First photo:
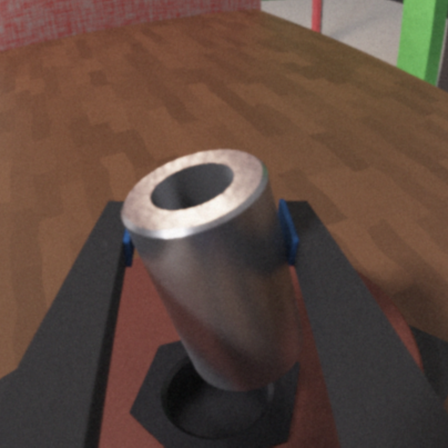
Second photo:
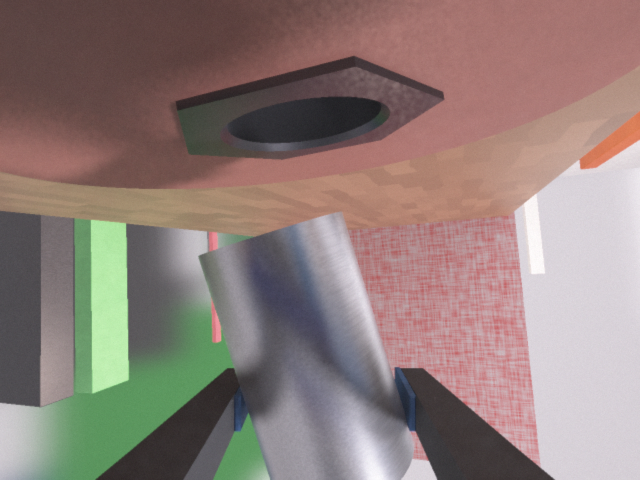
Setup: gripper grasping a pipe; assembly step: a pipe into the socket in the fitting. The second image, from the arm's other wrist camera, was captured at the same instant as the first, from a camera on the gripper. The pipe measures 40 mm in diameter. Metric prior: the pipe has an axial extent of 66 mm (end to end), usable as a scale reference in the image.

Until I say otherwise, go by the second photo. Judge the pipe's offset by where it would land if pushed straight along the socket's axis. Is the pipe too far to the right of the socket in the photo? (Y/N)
N
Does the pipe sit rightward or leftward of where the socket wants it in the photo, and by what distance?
Leftward, 13.2 mm
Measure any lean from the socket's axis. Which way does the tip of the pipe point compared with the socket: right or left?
Left
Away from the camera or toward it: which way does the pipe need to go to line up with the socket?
toward
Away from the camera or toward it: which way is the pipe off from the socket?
away
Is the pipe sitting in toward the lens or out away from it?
out
